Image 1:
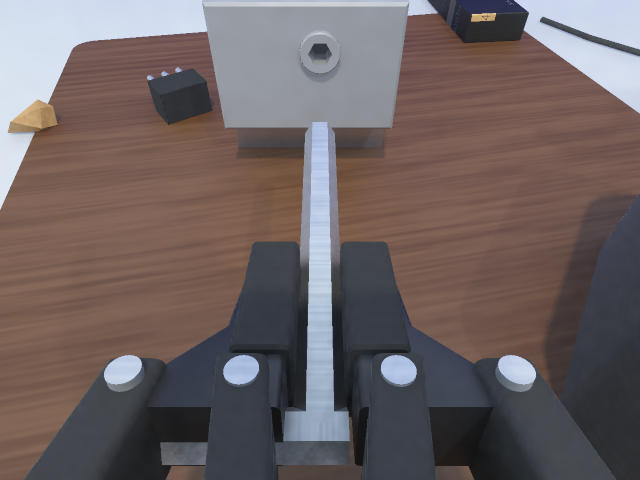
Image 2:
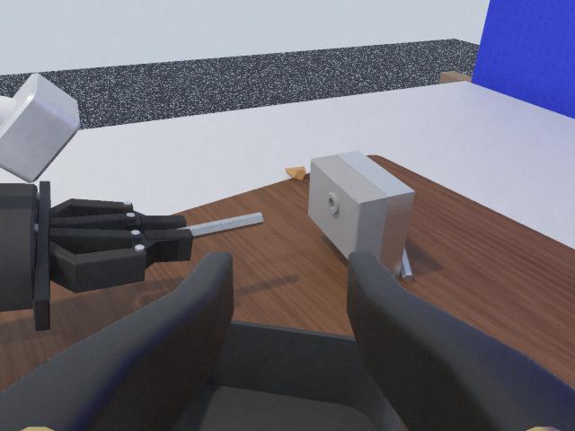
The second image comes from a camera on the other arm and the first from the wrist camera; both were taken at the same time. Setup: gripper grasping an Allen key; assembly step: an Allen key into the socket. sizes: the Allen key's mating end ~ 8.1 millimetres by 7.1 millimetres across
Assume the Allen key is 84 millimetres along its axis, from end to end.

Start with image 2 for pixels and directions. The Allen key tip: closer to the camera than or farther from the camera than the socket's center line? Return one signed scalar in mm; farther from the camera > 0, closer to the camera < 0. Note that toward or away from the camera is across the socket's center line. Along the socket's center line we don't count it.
+0.1
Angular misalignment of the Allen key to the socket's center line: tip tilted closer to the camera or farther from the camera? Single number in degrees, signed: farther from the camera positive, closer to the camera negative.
0.0
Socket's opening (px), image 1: x=320, y=54
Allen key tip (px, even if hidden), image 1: x=320, y=132
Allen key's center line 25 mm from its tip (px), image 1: x=320, y=191
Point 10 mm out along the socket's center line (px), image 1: x=320, y=67
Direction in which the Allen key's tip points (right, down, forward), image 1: [0.00, -0.73, 0.69]
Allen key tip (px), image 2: x=261, y=218
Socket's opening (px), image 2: x=331, y=203
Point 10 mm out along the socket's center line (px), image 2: x=318, y=206
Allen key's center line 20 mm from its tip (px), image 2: x=231, y=224
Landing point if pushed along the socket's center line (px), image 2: x=331, y=203
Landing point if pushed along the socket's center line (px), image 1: x=319, y=54
